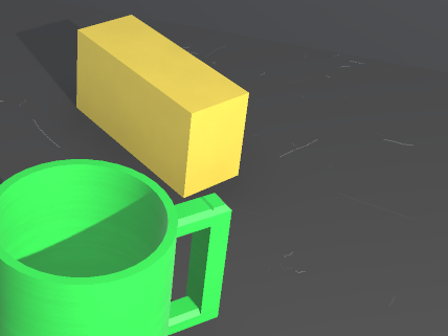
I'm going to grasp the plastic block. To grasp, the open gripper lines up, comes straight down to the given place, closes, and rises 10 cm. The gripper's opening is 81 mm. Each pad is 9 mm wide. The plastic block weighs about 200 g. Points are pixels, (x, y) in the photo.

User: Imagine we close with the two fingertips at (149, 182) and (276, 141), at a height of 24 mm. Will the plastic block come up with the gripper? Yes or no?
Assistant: No
